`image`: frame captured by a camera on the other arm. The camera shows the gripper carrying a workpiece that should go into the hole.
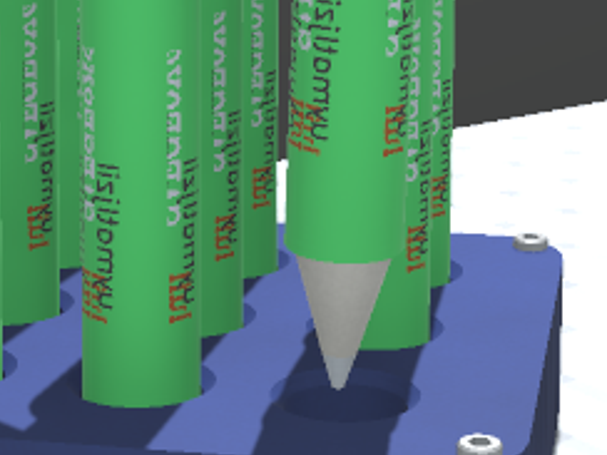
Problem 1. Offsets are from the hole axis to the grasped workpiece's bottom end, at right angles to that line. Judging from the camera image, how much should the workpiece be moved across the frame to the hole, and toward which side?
1.0 mm toward the right
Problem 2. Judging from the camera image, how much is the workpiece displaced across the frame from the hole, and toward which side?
1.0 mm toward the left
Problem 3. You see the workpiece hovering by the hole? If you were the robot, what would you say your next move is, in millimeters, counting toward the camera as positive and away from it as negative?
+2.2 mm
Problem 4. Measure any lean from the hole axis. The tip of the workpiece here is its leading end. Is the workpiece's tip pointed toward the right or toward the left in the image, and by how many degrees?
Toward the left, 1.8°
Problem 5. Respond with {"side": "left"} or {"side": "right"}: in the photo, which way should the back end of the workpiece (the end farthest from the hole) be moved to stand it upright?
{"side": "left"}
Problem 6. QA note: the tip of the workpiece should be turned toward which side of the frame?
Right
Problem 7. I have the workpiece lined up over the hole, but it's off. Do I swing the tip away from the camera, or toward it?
Toward the camera.
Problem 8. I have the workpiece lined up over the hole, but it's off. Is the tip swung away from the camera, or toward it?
Away from the camera.
